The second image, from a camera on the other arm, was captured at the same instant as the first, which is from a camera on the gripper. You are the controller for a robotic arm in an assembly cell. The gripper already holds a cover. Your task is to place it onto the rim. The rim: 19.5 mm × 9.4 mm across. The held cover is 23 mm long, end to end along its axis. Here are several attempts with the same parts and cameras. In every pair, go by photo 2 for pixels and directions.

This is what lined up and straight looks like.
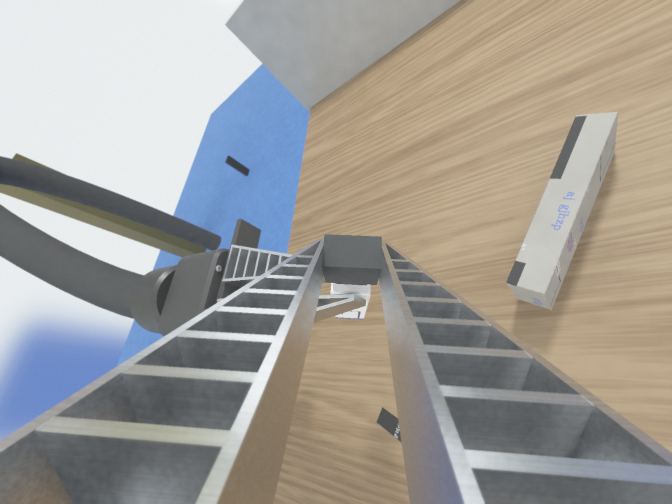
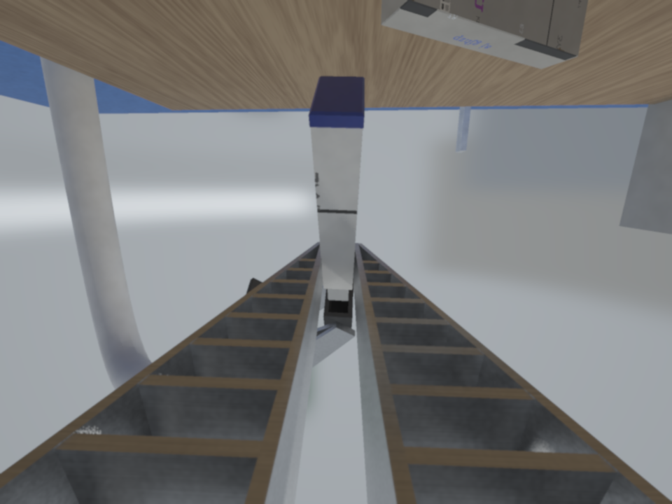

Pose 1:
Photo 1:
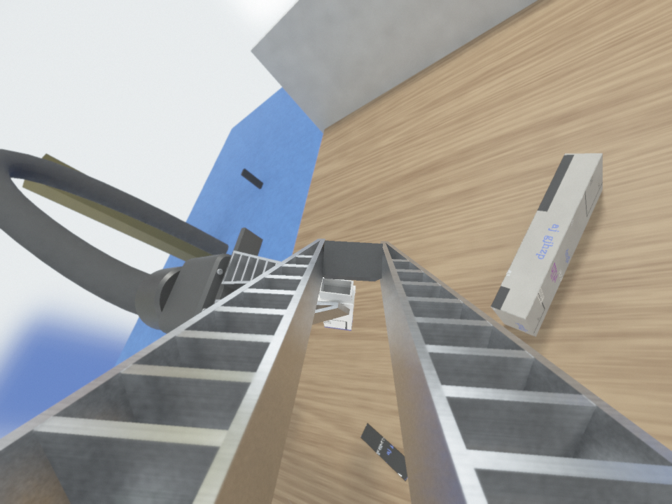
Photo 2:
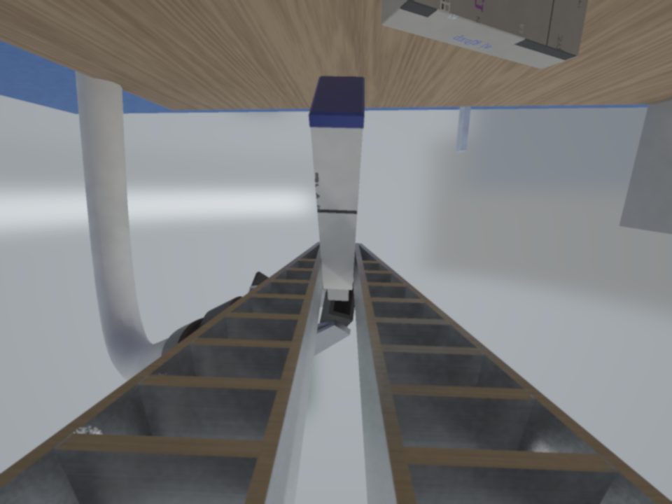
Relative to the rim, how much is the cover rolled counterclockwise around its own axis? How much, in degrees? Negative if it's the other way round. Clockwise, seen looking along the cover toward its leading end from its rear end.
4

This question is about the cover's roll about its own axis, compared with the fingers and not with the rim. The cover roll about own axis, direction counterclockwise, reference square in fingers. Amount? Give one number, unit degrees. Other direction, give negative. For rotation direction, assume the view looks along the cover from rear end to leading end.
0

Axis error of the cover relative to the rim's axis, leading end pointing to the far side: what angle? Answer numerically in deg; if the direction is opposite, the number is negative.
-5
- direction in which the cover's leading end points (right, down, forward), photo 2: [0.29, -0.54, -0.79]

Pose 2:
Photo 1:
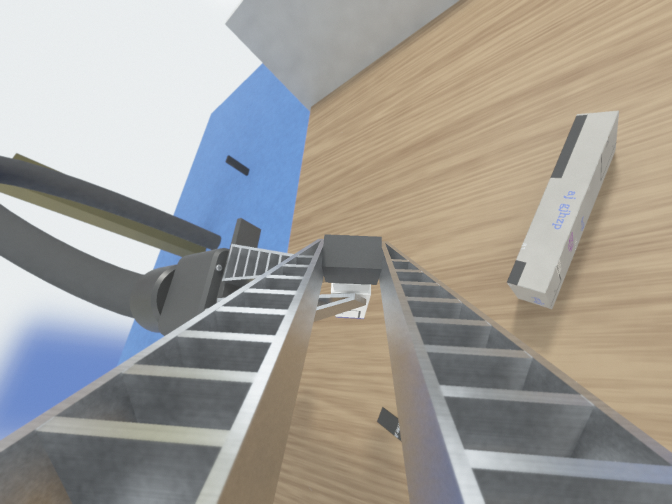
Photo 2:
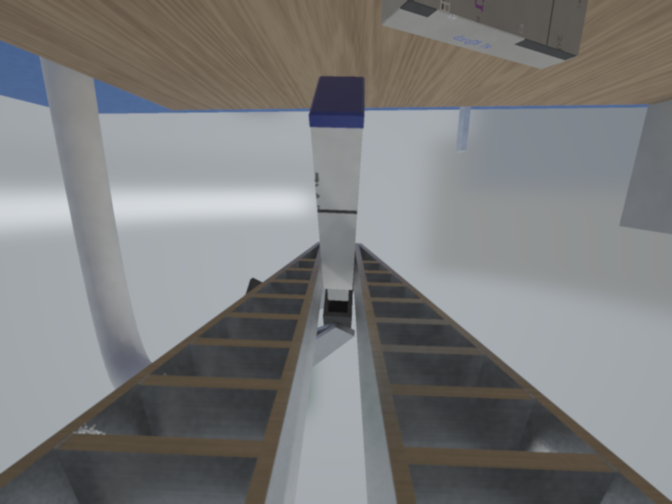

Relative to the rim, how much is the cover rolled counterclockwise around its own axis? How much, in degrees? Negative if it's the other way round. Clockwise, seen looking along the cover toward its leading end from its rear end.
0

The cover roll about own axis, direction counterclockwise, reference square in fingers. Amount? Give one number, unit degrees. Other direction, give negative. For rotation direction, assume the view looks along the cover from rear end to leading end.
0

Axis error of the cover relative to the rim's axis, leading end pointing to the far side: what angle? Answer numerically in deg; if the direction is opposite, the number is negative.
0
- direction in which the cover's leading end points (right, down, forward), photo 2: [-0.01, -0.64, -0.77]

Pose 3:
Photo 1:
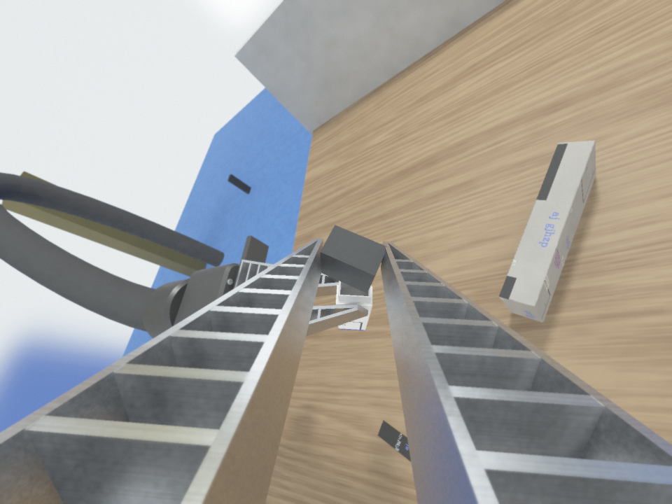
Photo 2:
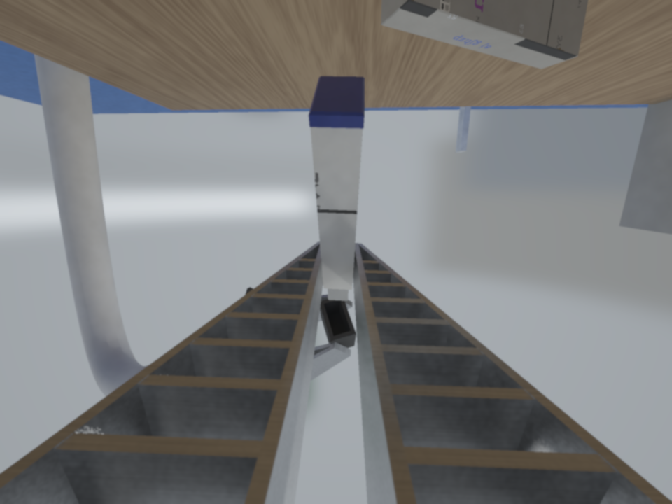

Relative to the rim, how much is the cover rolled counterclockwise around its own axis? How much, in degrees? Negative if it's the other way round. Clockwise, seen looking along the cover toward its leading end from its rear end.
-21

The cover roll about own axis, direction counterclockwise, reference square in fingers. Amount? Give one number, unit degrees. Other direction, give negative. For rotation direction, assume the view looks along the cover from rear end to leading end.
-21

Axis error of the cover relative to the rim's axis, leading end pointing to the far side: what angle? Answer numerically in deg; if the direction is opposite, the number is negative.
-4
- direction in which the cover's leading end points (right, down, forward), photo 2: [-0.01, -0.57, -0.82]
